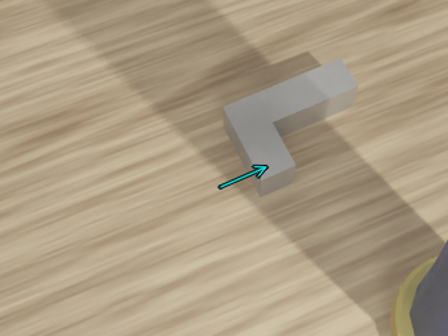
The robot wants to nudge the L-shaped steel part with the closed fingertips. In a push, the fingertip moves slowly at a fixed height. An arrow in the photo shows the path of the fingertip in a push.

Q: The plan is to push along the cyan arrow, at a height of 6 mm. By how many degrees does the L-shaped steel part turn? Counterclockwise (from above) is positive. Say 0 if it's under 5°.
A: 18

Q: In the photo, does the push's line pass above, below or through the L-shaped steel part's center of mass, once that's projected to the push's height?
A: Below it

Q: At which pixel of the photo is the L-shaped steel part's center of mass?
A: [283, 121]

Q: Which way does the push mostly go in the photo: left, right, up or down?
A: right

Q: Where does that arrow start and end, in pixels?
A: From [220, 187] to [265, 167]
